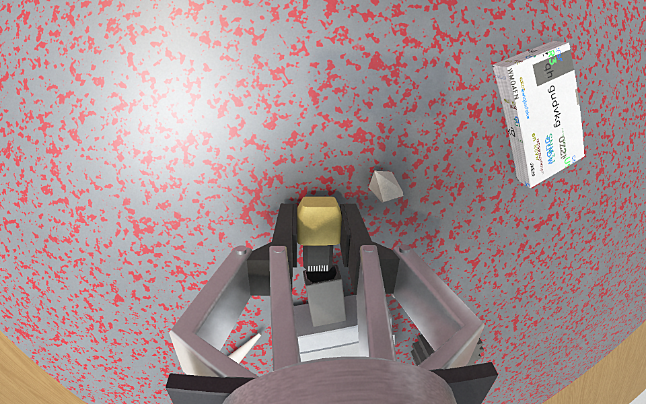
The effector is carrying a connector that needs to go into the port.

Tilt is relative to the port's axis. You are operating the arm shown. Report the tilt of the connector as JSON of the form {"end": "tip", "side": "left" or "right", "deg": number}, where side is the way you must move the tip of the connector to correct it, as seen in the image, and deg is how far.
{"end": "tip", "side": "right", "deg": 8}

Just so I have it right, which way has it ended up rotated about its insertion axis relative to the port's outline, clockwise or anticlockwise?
Clockwise

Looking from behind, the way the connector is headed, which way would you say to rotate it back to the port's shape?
Counterclockwise.

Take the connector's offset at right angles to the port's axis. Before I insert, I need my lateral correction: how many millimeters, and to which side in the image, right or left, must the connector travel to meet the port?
2 mm, right

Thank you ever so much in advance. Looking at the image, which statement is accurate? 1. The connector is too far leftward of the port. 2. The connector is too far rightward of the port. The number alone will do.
1

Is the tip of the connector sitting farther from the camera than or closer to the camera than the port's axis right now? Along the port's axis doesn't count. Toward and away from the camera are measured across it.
Farther

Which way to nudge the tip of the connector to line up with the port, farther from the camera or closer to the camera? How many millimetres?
2 mm closer

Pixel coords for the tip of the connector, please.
(317, 265)

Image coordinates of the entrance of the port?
(321, 274)

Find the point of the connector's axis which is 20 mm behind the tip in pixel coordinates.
(318, 234)

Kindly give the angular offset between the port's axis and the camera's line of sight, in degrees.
53

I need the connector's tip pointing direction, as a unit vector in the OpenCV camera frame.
[-0.03, 0.90, 0.44]

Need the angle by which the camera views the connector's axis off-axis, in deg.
54

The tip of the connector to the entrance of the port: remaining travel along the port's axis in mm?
5 mm

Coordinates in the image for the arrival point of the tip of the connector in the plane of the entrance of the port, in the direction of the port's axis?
(318, 272)

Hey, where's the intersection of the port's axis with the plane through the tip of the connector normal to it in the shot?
(320, 267)
